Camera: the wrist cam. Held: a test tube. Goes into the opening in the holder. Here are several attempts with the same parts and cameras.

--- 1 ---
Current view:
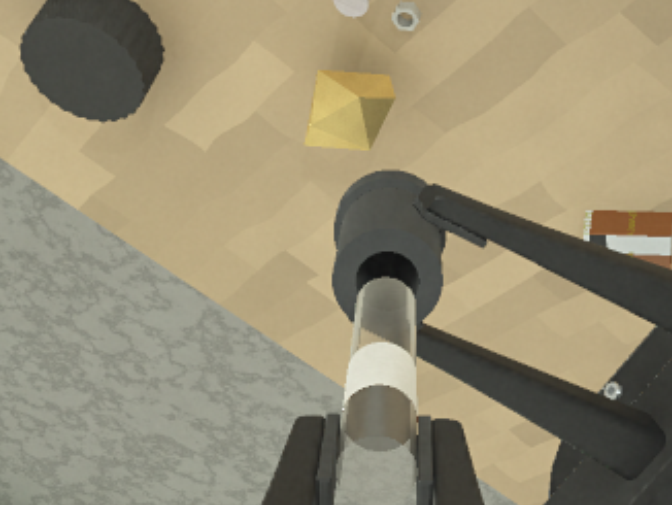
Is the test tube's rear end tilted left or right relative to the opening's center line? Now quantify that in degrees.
0°
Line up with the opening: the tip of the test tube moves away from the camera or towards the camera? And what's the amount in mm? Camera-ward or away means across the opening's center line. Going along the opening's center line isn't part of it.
0 mm
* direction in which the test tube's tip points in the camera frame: [0.01, -0.37, 0.93]

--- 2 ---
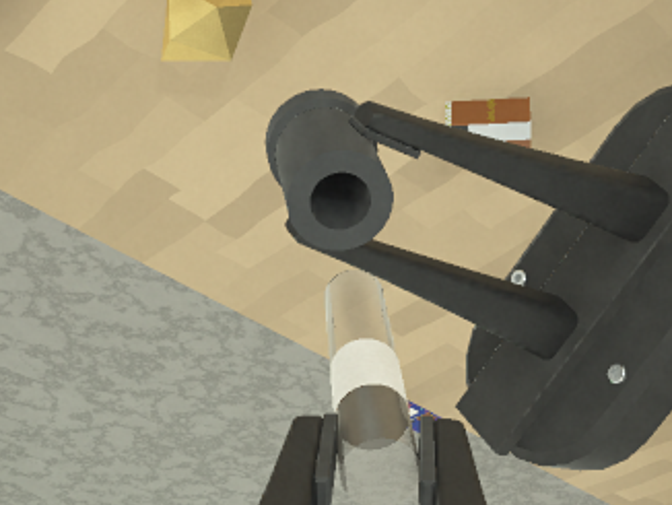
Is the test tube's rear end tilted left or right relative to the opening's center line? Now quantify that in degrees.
left, 4°
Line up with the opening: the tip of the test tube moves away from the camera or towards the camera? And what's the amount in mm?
towards, 7 mm
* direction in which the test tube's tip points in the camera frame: [-0.10, -0.40, 0.91]

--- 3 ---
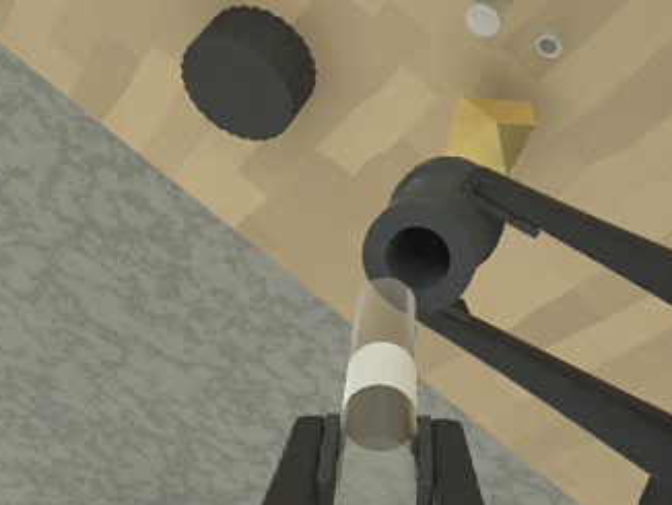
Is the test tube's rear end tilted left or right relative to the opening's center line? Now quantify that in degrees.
right, 11°
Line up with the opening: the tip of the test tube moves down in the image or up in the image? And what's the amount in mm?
up, 6 mm
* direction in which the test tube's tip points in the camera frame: [0.01, -0.37, 0.93]

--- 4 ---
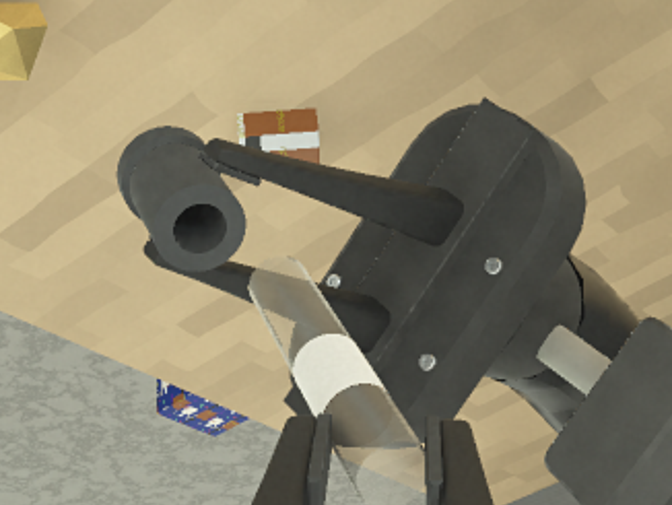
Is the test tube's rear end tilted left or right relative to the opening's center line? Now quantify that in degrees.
left, 2°
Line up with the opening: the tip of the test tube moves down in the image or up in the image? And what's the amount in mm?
down, 13 mm
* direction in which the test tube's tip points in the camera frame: [-0.35, -0.45, 0.82]

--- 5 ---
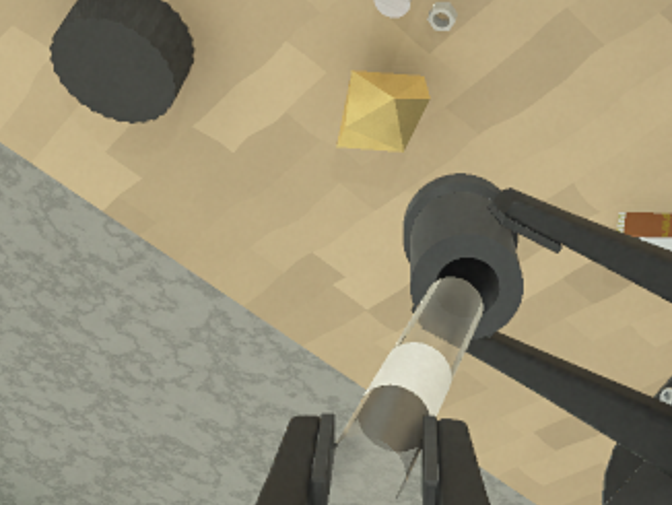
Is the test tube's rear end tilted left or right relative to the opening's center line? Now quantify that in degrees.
left, 13°
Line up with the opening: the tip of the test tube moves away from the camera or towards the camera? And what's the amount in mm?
0 mm
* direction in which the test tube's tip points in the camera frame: [0.24, -0.37, 0.90]

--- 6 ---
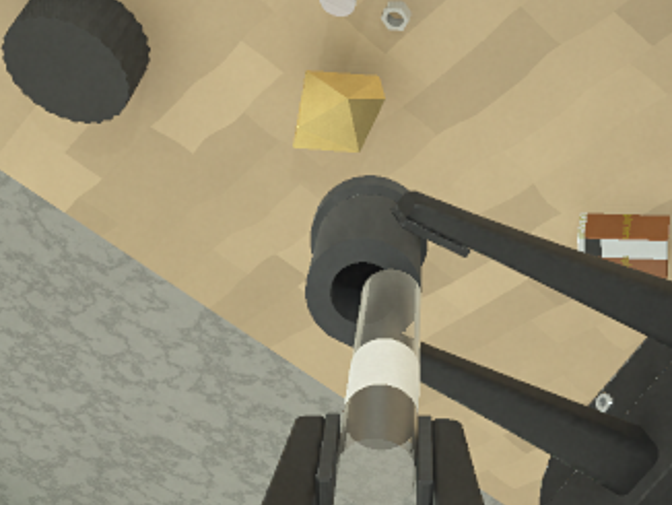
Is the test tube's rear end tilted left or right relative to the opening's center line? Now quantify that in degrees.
left, 1°
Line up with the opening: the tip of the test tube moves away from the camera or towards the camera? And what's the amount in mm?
away, 1 mm
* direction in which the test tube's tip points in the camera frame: [0.03, -0.40, 0.92]

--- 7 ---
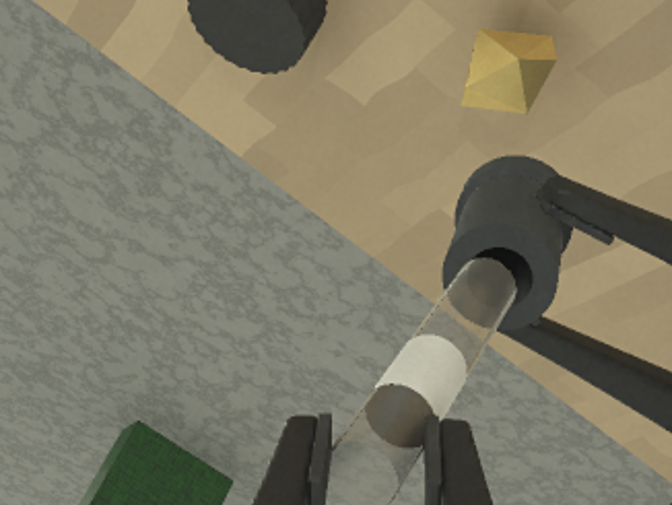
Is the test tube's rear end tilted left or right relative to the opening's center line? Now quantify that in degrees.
left, 10°
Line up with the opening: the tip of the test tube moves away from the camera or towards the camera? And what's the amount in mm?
away, 1 mm
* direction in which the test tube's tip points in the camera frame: [0.35, -0.44, 0.83]

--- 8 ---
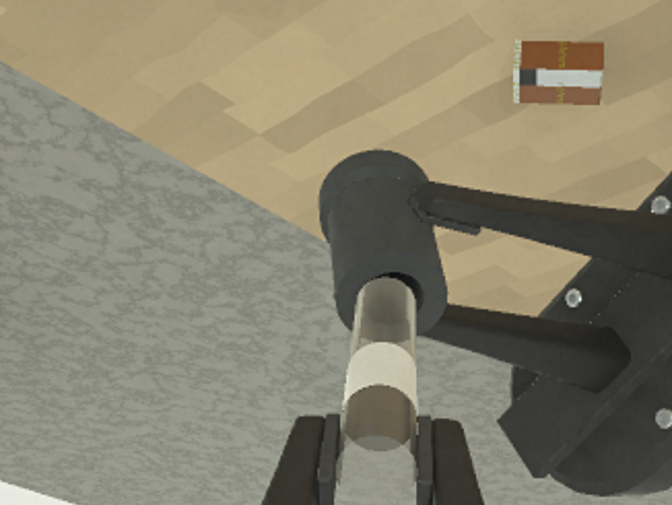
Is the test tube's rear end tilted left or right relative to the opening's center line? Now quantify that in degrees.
left, 4°
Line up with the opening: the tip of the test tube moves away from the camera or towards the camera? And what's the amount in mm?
away, 3 mm
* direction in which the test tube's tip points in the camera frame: [0.01, -0.37, 0.93]
